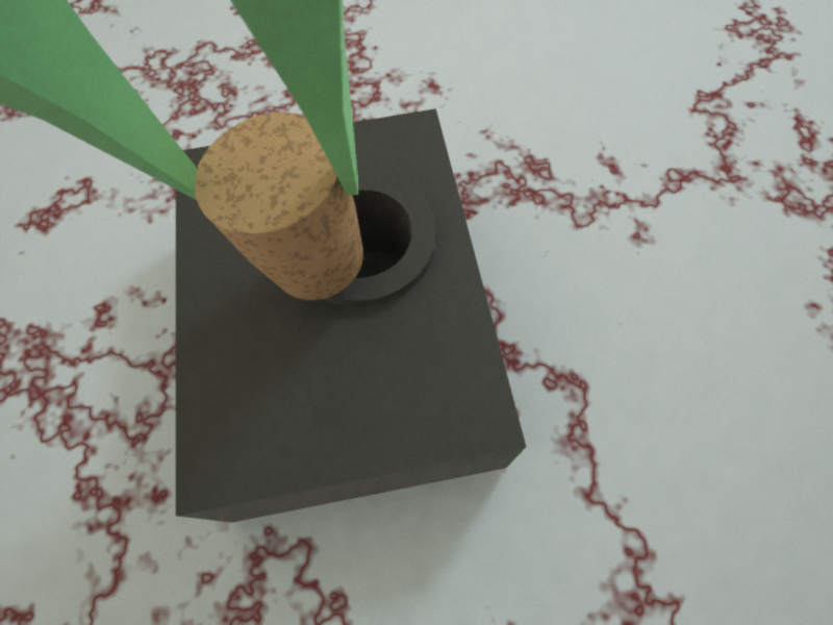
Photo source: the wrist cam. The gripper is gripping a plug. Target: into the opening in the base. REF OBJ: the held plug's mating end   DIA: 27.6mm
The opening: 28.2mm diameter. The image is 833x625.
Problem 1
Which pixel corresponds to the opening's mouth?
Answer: (360, 232)
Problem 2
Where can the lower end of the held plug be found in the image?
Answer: (317, 258)
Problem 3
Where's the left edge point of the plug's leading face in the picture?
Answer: (273, 273)
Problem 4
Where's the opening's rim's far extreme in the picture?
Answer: (347, 192)
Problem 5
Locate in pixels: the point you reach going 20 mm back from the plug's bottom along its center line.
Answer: (291, 213)
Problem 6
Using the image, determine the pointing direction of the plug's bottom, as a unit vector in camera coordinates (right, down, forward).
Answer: [0.12, 0.41, 0.91]
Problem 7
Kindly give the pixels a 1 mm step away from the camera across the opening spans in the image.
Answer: 3.1
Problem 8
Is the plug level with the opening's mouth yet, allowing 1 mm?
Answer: No
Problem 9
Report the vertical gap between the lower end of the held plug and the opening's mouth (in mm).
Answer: 6
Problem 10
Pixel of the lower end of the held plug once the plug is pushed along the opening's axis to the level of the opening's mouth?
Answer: (322, 269)
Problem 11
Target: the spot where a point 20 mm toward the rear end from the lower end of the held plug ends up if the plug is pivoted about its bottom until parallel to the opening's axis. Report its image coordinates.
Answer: (299, 213)
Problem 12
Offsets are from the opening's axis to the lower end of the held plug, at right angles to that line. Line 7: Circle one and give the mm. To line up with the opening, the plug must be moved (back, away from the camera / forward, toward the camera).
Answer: Back, away from the camera, 8 mm
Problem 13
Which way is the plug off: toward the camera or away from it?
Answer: Toward the camera, 8 mm.
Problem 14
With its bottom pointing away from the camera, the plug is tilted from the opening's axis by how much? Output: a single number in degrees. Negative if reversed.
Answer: -2
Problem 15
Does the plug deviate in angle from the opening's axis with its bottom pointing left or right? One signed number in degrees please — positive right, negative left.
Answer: 5
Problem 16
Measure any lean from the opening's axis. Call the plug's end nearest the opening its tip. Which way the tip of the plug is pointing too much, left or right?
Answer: It points too much to the right.
